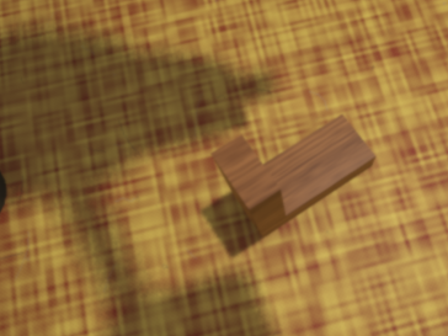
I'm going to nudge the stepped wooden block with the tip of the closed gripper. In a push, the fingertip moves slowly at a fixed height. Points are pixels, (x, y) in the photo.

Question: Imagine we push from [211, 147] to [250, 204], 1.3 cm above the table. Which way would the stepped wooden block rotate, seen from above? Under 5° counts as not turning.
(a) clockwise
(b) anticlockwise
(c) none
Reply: b

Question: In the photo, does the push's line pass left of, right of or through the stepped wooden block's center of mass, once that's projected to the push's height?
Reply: Left of it

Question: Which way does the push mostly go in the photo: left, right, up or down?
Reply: down
